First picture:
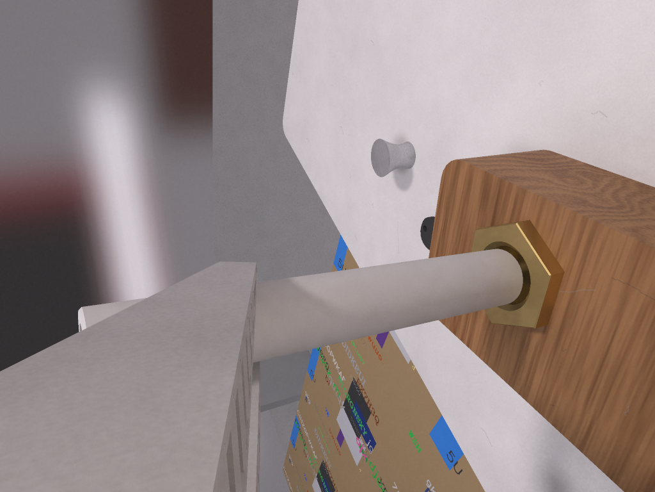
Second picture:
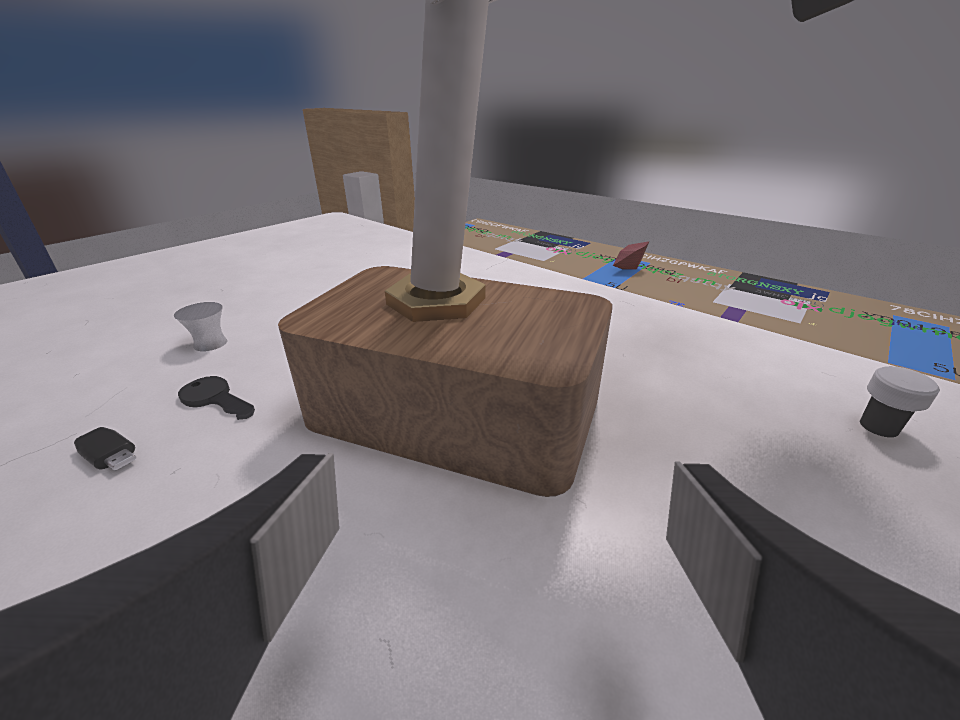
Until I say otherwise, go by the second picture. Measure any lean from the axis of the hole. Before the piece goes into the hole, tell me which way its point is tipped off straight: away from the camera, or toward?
Toward
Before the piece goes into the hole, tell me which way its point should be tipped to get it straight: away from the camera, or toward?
Away
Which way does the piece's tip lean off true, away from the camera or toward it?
Toward
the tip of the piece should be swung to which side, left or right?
right
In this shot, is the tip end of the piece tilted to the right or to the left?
It's tilted to the left.
